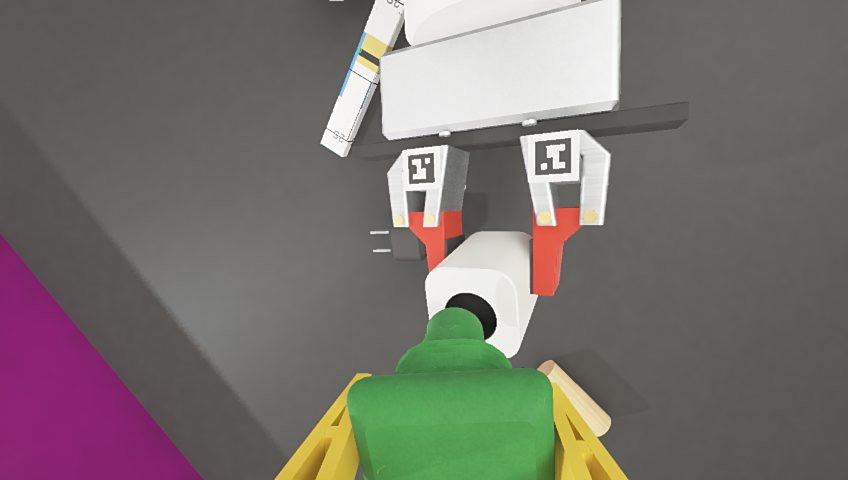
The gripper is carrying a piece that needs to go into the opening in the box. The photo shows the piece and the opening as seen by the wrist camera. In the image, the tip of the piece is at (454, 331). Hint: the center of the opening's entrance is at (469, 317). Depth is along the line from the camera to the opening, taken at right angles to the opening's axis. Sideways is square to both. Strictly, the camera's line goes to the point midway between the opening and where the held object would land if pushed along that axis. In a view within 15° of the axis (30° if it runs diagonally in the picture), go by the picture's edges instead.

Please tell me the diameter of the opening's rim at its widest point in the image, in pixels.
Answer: 55 px
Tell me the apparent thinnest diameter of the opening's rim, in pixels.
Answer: 44 px
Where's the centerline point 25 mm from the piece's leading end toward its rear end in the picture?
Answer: (453, 383)
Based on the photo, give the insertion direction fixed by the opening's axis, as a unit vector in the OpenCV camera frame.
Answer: [0.42, -0.29, 0.86]
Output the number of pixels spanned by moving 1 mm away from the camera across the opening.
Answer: 2.3
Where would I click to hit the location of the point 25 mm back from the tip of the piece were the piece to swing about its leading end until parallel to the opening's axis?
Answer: (422, 378)
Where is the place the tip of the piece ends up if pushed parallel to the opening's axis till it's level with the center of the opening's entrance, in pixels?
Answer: (465, 315)
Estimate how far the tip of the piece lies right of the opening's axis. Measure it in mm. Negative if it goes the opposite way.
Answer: -1.7
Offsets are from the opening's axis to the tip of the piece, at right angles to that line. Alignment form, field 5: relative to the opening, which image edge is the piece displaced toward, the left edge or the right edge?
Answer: Left edge
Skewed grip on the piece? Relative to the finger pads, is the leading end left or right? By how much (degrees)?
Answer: 0 deg
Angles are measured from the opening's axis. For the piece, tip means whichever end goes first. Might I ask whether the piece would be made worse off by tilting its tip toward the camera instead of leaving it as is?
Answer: No
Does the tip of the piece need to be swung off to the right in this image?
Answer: Yes.
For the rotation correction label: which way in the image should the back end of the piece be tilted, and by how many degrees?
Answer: Left, 17°
